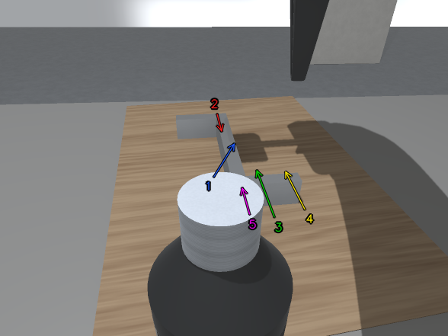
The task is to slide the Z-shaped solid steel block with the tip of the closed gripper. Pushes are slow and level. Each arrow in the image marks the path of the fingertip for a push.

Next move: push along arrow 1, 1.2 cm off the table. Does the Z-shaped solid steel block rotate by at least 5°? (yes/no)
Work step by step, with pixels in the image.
The push goes from [213, 176] to [234, 144].
In the image, it goes mostly up.
The center of mass is at [228, 153].
The push's line passes through the center of mass.
Pushing up, through the center of mass, slides it with almost no turn.
Answer: no
